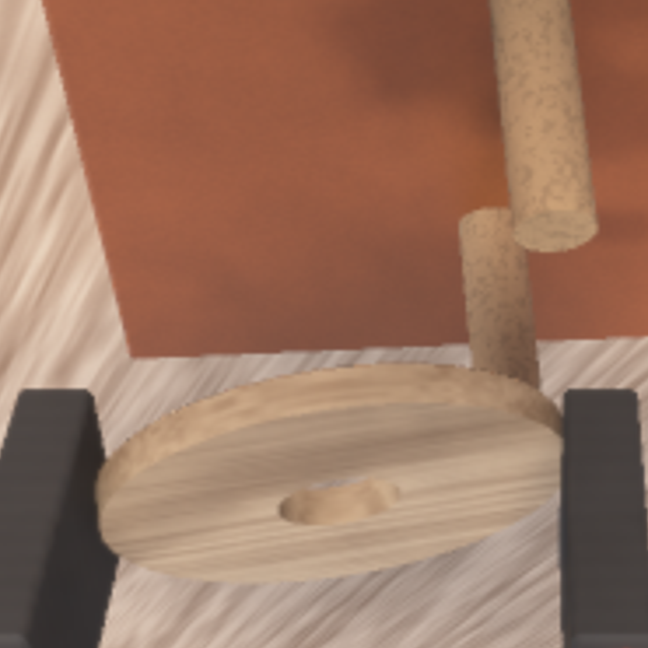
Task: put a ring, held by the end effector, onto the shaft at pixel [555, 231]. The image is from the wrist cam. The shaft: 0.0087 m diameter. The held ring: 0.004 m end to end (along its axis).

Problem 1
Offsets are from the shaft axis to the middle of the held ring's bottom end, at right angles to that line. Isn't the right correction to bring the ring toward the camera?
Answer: Yes
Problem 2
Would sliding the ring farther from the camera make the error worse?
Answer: Yes
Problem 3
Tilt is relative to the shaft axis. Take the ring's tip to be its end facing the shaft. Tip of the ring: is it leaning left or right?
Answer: Left.
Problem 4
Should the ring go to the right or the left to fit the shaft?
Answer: It should go to the right.
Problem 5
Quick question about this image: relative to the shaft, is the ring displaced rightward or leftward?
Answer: It's displaced leftward.
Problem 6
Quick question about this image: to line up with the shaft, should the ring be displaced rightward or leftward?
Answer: It should be displaced rightward.
